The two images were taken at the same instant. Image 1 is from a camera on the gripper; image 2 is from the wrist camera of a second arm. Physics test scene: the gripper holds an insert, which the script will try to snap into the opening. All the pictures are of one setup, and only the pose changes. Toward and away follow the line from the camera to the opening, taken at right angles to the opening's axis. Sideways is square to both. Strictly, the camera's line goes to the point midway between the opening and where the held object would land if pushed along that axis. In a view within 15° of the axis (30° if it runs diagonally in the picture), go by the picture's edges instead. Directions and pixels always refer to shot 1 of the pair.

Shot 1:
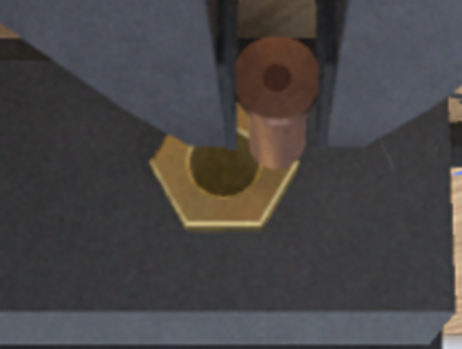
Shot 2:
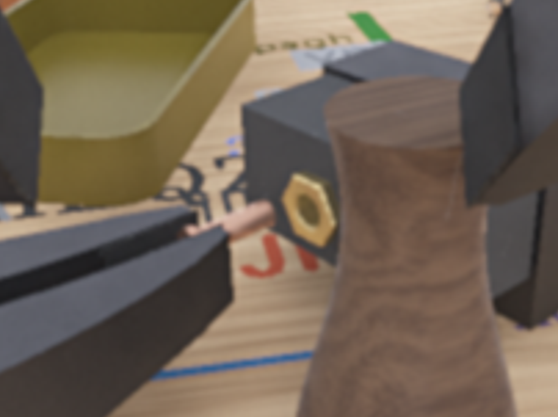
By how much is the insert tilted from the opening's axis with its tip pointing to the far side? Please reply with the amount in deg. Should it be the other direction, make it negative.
0.0

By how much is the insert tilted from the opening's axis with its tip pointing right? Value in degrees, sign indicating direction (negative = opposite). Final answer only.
0.0

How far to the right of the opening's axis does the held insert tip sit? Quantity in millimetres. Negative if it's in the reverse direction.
6
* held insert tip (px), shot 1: [276, 142]

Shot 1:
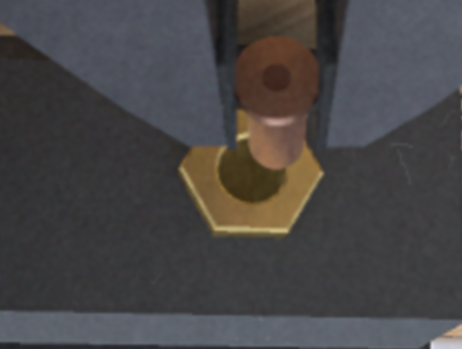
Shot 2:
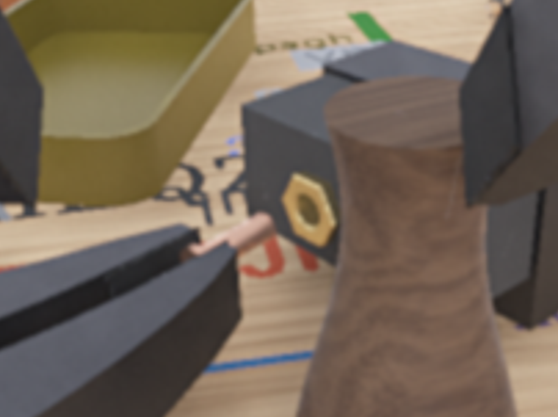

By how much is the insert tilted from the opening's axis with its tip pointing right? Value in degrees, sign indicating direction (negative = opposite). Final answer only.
6.6

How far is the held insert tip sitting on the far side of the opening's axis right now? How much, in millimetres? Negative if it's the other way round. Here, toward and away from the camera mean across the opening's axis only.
1

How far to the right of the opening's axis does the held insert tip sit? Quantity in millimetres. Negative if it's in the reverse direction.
1
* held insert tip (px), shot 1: [276, 142]

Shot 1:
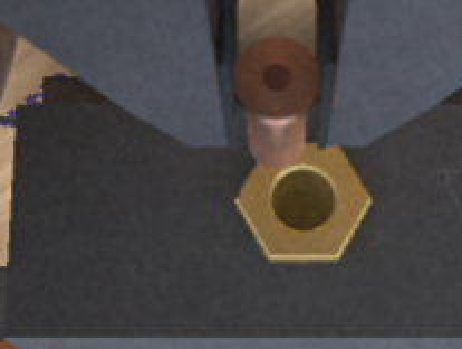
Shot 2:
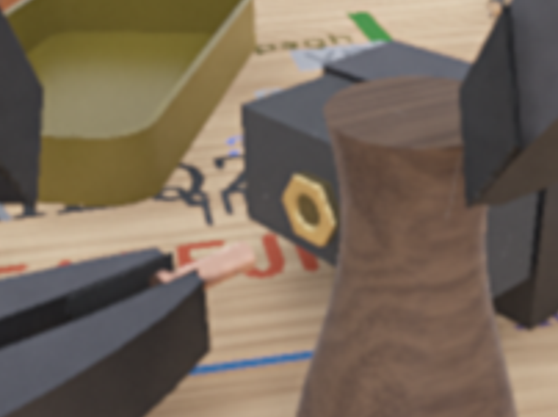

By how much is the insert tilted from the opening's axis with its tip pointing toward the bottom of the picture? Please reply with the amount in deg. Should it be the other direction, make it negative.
0.0

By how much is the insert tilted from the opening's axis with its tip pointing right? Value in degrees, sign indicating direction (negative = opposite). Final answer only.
0.0

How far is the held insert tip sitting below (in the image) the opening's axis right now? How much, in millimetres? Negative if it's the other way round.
-2

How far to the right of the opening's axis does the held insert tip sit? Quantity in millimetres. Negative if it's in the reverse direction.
-3
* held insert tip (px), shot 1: [276, 142]

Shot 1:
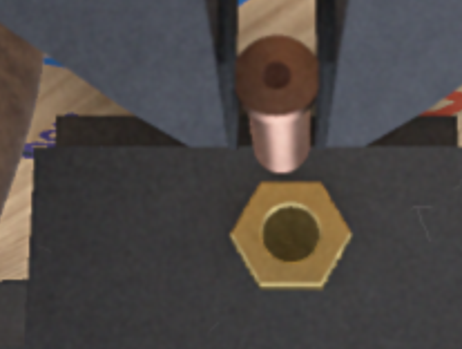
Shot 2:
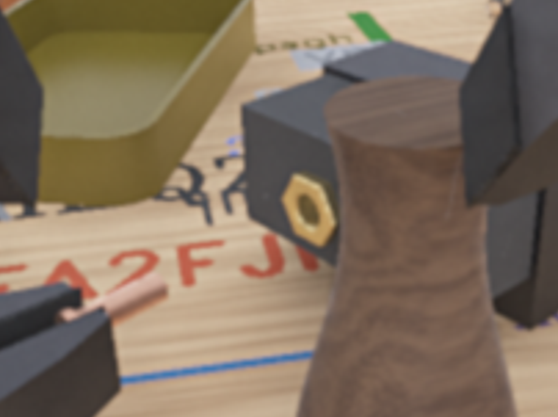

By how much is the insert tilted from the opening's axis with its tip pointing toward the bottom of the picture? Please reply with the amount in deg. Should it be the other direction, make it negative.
1.6

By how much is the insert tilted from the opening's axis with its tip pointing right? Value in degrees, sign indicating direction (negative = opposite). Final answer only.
1.5

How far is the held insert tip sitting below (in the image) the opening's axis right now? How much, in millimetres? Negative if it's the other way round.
-1

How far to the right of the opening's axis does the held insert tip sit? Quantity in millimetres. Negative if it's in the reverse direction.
-2
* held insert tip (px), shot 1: [281, 145]

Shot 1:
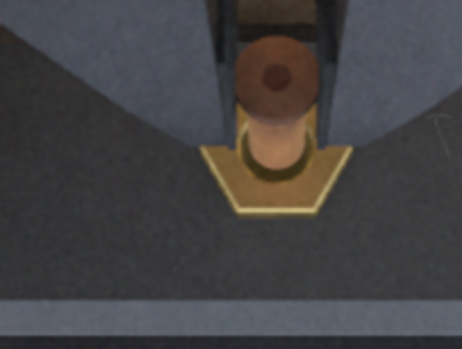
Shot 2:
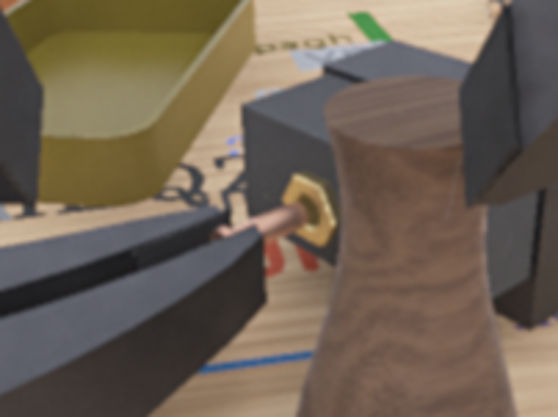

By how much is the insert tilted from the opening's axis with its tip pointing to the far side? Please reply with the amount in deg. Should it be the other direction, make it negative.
0.0

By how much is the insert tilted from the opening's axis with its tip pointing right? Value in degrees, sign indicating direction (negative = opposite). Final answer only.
0.0

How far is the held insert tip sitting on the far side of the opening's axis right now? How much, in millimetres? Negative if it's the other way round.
0

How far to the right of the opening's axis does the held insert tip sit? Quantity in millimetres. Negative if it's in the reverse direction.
0
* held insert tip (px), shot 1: [276, 142]

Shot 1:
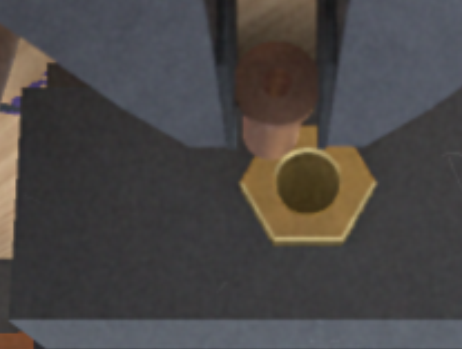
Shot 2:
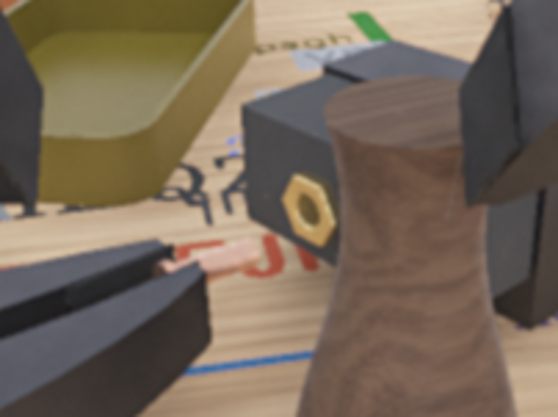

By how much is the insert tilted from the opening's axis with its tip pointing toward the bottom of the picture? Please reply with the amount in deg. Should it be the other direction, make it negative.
-4.3

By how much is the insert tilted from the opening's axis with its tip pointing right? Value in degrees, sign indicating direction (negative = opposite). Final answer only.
-1.9

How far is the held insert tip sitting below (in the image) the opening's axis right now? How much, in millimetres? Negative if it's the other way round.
0

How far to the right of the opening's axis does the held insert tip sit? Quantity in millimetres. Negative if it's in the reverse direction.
-5
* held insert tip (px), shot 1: [270, 132]
